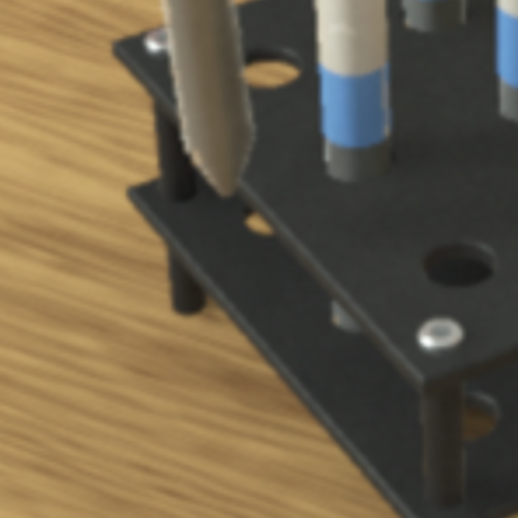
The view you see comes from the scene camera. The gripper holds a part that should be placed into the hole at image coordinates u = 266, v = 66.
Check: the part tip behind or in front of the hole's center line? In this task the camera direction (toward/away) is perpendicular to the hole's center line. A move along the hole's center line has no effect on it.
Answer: in front
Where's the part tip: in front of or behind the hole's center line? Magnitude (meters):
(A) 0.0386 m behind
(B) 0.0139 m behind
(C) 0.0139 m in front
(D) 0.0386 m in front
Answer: D
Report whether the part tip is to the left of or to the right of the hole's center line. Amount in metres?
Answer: left, 0.0060 m
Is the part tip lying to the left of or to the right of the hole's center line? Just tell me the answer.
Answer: left
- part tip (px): [228, 191]
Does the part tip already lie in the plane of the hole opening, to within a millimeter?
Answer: no
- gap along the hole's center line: 0.0073 m
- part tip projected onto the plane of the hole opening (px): [231, 239]
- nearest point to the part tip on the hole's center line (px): [263, 20]
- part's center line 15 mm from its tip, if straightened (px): [220, 89]
